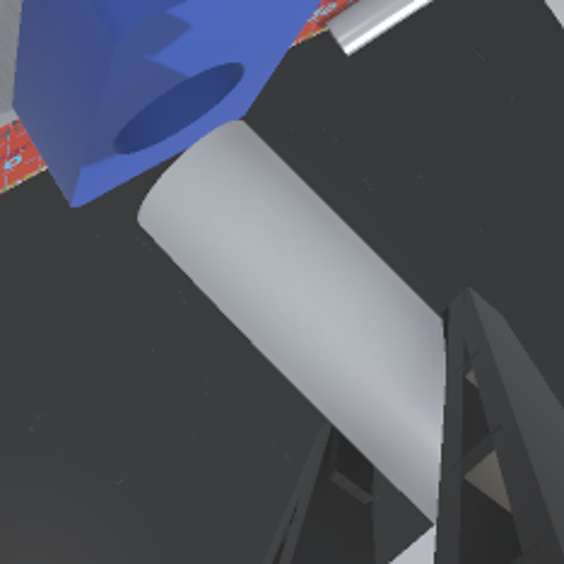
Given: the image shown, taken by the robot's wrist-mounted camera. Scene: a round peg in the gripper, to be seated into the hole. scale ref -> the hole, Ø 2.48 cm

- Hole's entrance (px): [179, 109]
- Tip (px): [192, 173]
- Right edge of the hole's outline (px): [244, 67]
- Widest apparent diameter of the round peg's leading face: 145 px
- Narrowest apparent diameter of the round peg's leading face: 39 px
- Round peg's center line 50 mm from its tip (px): [424, 409]
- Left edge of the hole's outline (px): [113, 152]
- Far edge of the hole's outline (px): [188, 125]
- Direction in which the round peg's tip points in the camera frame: [-0.71, -0.70, 0.07]
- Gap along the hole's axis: 10 mm
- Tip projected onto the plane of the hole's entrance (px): [157, 118]

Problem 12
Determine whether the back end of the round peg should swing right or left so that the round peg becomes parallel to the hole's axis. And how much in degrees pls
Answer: Left, 11 degrees

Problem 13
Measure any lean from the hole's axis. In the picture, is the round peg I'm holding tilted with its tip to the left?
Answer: Yes

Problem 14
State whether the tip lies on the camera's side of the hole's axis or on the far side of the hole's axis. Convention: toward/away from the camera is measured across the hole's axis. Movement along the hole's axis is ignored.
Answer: Camera's side

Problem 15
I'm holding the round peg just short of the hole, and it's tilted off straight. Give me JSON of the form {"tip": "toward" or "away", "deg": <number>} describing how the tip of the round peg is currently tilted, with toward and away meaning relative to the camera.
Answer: {"tip": "away", "deg": 5}

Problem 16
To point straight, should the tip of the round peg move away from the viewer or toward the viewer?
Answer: toward
